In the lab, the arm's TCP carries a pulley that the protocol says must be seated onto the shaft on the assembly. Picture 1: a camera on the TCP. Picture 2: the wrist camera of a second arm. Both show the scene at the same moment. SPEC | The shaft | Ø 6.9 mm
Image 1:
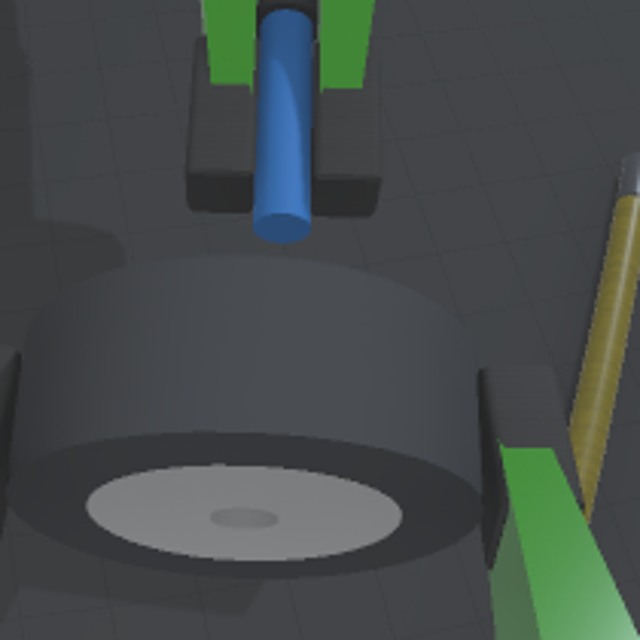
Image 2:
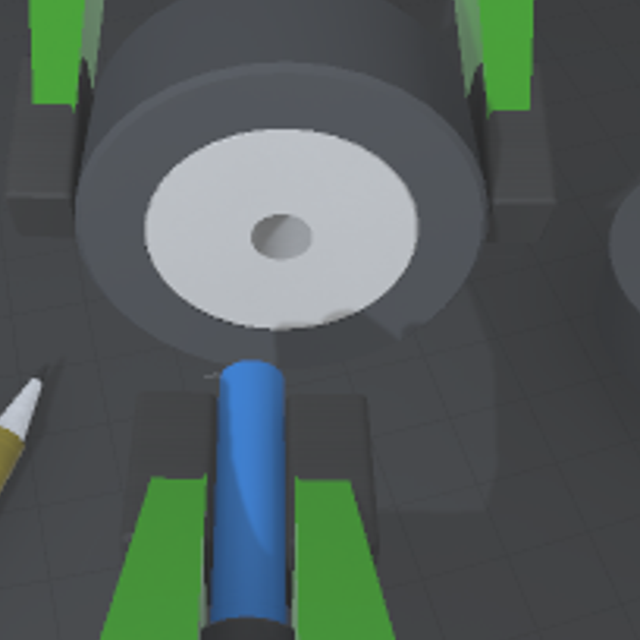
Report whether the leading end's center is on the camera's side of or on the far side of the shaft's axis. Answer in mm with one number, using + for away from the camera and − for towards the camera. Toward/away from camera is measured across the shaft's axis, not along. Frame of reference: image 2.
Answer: -3.3
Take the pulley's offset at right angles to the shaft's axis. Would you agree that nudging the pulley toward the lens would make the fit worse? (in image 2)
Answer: Yes
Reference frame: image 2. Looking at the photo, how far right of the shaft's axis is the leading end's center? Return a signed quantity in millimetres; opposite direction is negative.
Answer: +3.3
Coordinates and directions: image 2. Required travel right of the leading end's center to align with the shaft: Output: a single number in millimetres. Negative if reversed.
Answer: -3.3
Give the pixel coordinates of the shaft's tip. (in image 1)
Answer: (281,228)
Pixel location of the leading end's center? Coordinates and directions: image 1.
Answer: (249,361)
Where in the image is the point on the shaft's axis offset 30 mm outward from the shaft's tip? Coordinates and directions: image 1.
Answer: (276,465)
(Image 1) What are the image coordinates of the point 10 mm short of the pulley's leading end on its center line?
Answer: (246,446)
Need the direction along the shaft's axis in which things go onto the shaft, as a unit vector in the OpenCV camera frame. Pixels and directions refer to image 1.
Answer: [0.02, -0.76, 0.65]
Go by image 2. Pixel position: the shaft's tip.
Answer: (251,381)
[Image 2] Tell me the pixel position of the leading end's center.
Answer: (281,237)
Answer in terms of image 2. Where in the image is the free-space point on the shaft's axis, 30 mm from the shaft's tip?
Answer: (254,197)
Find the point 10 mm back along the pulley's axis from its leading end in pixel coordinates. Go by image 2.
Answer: (280,181)
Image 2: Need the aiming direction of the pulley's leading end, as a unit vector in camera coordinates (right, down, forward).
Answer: [-0.01, 0.56, -0.83]
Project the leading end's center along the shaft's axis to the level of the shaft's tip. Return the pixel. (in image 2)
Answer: (283,361)
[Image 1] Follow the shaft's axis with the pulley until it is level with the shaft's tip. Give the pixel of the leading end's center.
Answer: (255,212)
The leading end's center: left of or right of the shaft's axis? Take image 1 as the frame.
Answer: left
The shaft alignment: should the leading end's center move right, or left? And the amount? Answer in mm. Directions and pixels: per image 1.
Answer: 3.2 mm right
